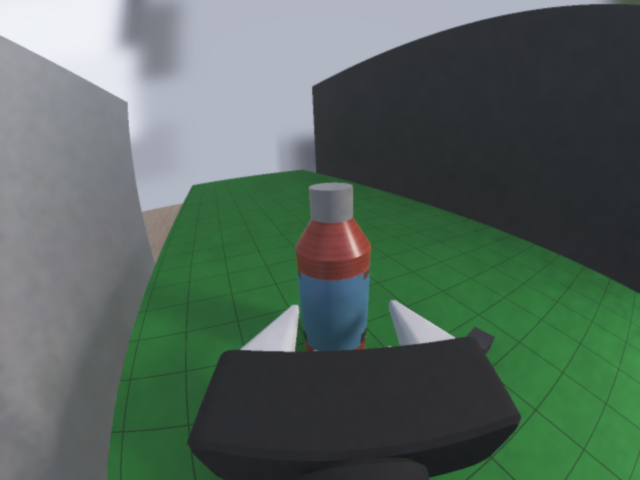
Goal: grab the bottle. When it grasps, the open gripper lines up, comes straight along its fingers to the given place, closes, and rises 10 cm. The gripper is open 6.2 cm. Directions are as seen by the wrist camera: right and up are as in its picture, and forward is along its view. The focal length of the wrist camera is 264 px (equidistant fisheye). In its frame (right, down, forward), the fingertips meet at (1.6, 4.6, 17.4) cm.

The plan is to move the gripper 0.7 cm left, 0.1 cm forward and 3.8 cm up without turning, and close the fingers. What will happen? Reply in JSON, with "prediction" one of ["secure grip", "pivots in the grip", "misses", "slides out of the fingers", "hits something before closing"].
{"prediction": "secure grip"}
